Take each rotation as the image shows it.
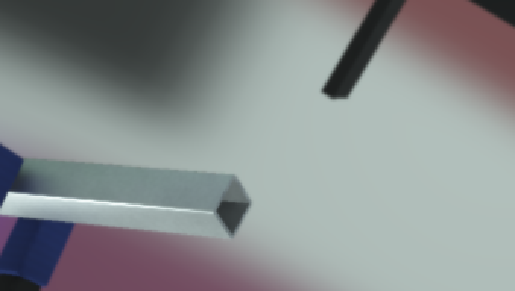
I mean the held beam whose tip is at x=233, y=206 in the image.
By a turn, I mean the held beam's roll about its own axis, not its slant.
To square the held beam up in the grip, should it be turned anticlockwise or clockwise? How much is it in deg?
14° anticlockwise
